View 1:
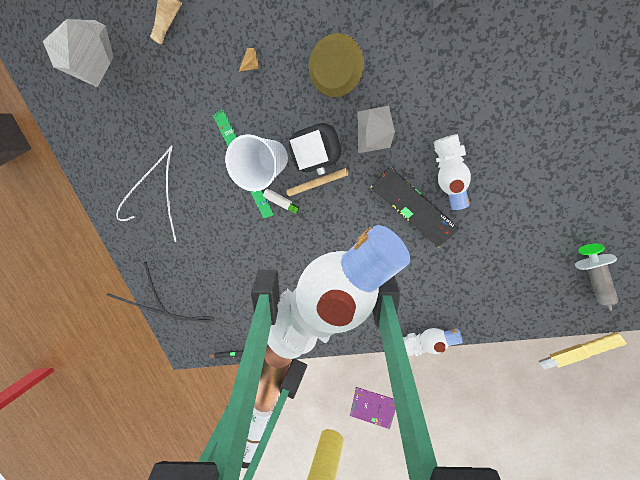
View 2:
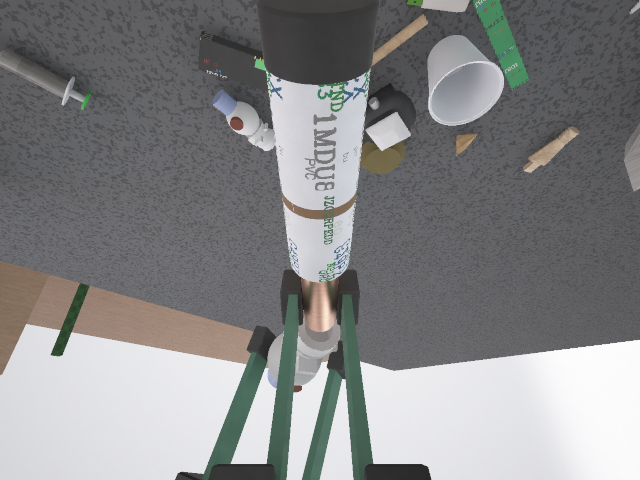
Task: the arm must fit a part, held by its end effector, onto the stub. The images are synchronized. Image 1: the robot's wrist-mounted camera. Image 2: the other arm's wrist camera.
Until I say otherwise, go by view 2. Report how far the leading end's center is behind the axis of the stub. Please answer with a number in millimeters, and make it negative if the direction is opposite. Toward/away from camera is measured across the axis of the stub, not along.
2
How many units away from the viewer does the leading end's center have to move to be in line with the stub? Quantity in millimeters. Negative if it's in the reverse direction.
-2
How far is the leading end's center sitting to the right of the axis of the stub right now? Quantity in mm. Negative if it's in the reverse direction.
-1
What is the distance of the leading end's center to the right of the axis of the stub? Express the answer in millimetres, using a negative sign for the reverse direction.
-1
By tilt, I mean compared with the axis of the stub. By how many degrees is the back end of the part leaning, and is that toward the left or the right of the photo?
20°, toward the left.
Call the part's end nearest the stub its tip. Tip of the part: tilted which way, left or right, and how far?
20° to the right
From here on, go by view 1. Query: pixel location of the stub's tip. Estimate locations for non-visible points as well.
(278, 355)
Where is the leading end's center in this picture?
(286, 334)
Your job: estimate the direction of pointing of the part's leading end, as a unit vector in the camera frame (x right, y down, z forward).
[-0.55, 0.59, 0.58]
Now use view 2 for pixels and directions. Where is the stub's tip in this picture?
(320, 317)
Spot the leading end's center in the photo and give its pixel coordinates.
(318, 327)
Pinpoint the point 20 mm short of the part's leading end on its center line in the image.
(306, 343)
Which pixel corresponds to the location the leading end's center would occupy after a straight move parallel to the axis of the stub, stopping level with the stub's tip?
(318, 313)
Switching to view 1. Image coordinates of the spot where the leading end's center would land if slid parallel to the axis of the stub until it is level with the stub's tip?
(280, 352)
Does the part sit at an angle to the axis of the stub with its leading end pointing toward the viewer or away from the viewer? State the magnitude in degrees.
4° away
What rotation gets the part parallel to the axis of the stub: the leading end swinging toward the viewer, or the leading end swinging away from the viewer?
toward
